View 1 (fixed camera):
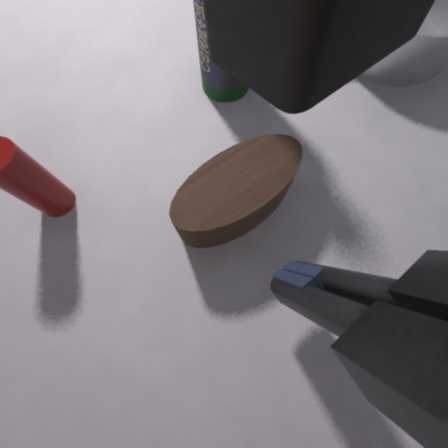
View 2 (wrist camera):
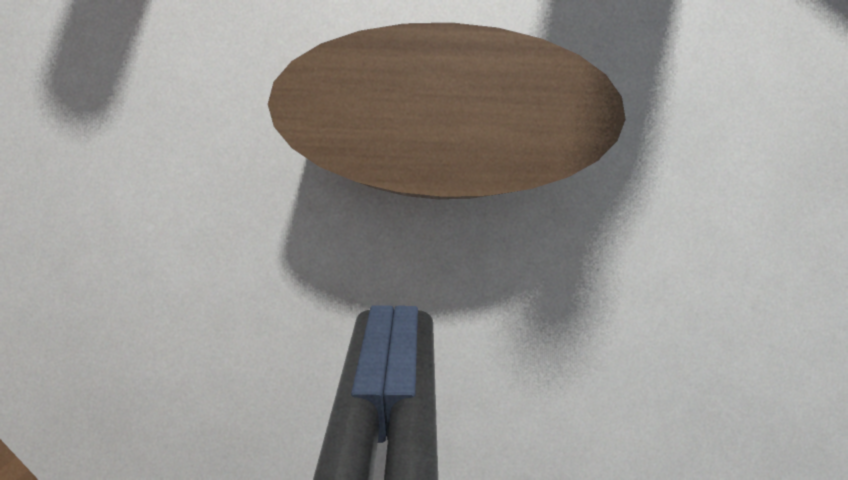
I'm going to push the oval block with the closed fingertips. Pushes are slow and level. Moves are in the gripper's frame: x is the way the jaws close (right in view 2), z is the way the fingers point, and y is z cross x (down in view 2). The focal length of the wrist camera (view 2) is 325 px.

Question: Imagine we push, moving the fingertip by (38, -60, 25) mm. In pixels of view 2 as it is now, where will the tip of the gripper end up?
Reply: (506, 144)

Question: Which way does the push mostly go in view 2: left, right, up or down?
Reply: up

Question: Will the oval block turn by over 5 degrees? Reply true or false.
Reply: true
